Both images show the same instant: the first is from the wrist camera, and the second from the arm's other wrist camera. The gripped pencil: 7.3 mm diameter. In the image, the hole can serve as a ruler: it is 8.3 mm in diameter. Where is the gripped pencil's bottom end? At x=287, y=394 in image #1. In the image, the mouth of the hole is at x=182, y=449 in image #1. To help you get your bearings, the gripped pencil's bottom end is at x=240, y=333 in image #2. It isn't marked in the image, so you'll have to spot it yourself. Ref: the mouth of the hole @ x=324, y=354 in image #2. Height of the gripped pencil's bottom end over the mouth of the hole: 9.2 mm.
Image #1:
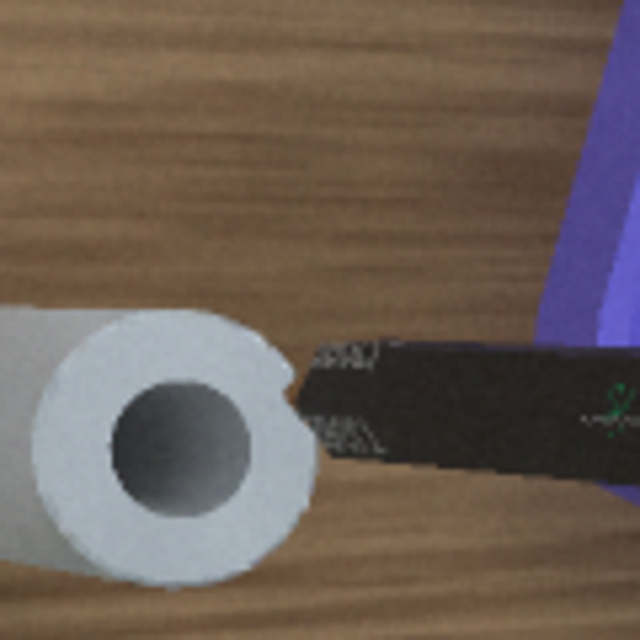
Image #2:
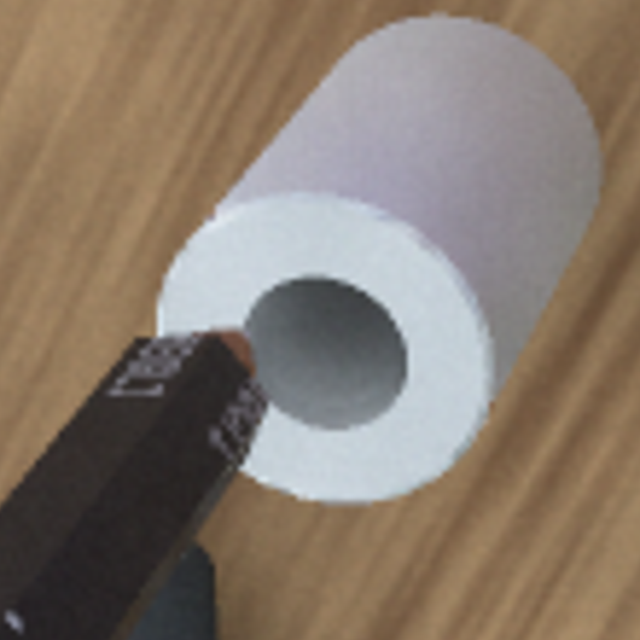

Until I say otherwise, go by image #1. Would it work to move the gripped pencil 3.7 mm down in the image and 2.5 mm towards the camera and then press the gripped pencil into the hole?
Yes. It's already straight, so go ahead.
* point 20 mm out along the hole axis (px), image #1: x=313, y=461
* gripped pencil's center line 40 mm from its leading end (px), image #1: x=609, y=414
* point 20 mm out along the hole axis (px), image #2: x=229, y=496
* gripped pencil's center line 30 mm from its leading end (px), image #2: x=70, y=564
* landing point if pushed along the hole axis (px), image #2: x=285, y=273
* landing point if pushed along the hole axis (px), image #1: x=228, y=390
